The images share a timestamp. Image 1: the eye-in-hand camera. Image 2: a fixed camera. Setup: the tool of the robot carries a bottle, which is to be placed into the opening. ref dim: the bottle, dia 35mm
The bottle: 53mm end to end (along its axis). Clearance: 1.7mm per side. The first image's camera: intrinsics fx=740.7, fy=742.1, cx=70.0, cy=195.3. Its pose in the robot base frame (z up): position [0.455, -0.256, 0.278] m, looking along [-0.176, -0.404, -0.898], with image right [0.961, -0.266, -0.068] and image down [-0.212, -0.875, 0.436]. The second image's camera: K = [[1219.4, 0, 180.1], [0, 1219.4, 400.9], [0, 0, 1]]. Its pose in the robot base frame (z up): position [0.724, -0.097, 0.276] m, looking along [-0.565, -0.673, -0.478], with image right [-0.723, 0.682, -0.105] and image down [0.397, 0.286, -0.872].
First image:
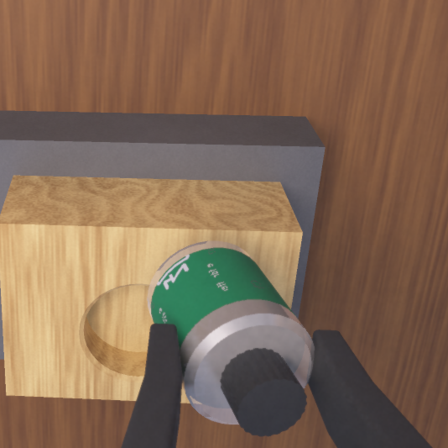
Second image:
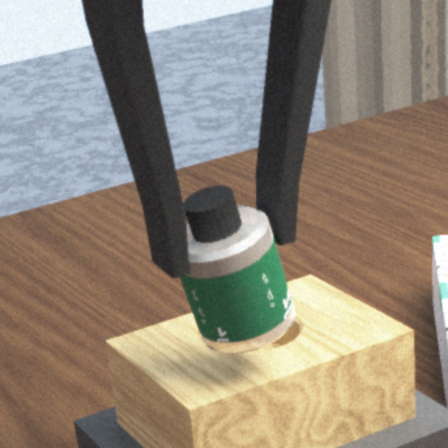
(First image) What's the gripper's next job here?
Tilt the bottle's tail end 13 degrees left, pivoting on its leading end. Shift the bottle 21.3 mm left and 28.5 mm away from the camera. Then slide it straight in.
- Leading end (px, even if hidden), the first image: (201, 288)
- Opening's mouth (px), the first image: (139, 334)
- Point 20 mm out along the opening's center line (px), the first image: (140, 372)
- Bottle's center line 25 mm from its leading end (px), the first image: (230, 337)
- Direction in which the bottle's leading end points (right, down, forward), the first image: [-0.16, -0.42, 0.89]
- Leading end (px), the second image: (249, 327)
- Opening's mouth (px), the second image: (250, 329)
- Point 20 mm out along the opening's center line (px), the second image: (246, 282)
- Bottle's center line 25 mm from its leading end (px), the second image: (230, 269)
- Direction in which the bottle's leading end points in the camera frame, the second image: [0.29, 0.78, 0.55]
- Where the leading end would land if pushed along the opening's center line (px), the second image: (253, 371)
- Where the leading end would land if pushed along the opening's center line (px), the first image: (196, 258)
